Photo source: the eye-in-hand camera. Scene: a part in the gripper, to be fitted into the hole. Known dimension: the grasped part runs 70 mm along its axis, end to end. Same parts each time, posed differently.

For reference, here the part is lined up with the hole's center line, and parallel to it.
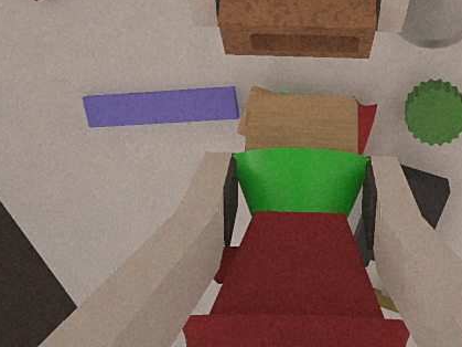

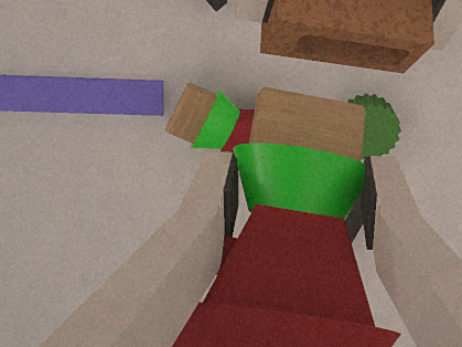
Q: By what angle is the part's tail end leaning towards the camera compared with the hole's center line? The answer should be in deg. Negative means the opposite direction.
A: 0.7
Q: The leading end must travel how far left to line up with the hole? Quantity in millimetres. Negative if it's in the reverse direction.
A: -11
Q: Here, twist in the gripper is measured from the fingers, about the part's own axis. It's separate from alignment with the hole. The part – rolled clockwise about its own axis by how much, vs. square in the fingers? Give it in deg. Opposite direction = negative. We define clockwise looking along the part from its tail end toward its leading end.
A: 9.6
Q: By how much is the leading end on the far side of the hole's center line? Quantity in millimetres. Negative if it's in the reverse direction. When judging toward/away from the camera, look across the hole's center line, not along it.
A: 7
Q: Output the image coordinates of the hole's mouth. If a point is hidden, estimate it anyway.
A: x=351, y=51
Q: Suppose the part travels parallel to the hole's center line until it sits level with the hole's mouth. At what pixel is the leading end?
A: x=311, y=62
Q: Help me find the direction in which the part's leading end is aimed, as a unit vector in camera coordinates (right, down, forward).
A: [0.12, -0.91, 0.39]

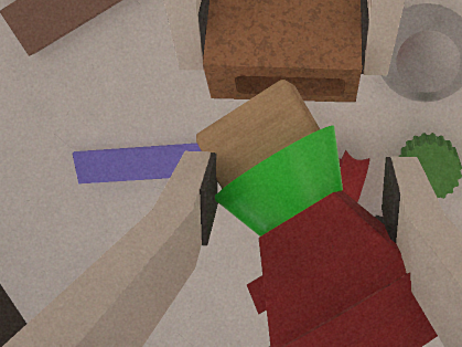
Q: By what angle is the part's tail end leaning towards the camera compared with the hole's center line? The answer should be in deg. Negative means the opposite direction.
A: -9.6
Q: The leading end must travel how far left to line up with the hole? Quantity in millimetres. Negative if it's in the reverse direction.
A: -12
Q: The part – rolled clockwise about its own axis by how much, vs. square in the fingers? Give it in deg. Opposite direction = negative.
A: -16.0
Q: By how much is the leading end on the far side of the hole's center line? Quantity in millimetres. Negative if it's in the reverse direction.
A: -4
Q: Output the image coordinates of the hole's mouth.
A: x=290, y=86
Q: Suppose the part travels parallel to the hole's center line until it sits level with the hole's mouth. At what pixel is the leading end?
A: x=245, y=77
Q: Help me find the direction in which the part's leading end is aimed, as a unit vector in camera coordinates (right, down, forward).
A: [-0.50, -0.84, 0.23]

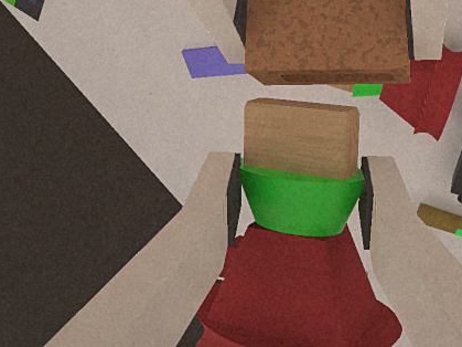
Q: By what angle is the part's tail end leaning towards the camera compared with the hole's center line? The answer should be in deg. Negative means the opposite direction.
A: -18.7
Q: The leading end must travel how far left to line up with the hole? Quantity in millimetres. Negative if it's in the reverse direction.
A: -9
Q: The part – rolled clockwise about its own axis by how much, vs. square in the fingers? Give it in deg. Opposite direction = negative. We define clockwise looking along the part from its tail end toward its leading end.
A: -24.1
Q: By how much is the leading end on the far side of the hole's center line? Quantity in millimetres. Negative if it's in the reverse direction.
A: -10
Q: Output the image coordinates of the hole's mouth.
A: x=337, y=78
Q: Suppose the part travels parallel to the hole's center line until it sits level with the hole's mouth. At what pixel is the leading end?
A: x=302, y=69
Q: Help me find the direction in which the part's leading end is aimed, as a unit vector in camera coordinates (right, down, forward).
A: [0.03, -0.99, -0.14]

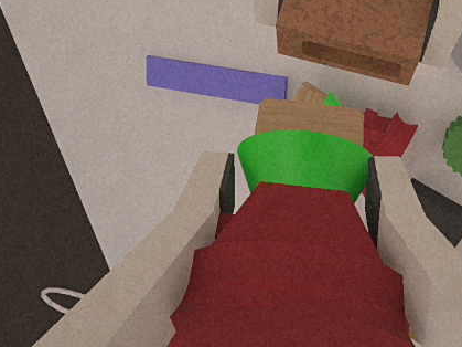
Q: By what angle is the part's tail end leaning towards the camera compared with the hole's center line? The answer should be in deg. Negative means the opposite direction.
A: 25.2
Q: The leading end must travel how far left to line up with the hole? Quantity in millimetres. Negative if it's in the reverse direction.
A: -7
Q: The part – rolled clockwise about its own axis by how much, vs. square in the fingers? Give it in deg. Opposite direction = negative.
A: 3.6
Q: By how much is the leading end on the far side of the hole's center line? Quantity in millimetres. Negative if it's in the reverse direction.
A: -3
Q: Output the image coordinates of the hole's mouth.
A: x=350, y=59
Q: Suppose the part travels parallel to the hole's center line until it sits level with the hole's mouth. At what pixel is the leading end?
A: x=329, y=48
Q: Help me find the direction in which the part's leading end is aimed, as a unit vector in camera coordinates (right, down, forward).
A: [0.07, -0.69, 0.72]

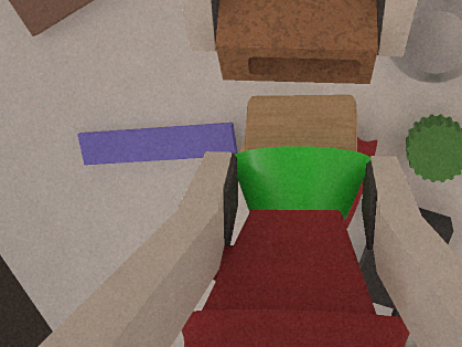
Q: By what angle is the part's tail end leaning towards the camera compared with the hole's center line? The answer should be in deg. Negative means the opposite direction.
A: -2.0
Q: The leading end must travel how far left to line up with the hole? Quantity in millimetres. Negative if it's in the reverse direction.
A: 0
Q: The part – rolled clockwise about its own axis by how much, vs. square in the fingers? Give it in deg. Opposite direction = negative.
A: -7.1
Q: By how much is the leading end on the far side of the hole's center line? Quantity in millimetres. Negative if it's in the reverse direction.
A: 3
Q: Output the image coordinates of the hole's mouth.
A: x=304, y=67
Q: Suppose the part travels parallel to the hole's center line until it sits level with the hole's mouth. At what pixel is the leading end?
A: x=303, y=72
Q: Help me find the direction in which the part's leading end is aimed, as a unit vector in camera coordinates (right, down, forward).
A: [0.03, -0.91, 0.41]

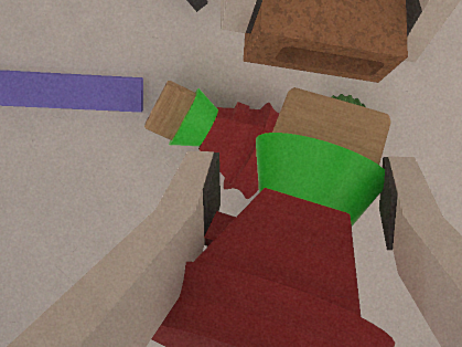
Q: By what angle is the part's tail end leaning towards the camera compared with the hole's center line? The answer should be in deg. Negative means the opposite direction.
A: 10.8
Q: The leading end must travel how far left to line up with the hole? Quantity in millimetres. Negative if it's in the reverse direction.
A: 3
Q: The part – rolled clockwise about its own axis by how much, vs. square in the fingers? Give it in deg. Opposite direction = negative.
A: 1.4
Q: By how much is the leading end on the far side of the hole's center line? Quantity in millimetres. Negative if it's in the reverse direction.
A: 1
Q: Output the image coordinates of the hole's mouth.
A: x=330, y=61
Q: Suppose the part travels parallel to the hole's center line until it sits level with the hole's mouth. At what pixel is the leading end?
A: x=339, y=63
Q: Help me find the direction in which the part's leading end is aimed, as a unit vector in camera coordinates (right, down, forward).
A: [0.29, -0.81, 0.51]

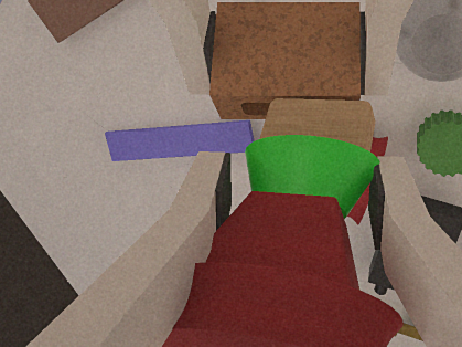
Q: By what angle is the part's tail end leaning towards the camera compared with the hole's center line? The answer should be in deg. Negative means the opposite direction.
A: 15.2
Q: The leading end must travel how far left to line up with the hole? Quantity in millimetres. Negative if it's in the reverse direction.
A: 8
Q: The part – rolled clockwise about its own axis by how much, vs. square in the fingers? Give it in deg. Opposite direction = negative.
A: -14.0
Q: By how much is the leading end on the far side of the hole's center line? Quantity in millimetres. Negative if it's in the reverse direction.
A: -9
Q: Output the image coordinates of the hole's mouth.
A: x=294, y=109
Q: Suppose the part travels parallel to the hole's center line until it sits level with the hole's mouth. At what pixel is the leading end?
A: x=323, y=99
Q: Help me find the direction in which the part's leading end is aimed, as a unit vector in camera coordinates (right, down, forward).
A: [0.20, -0.78, 0.60]
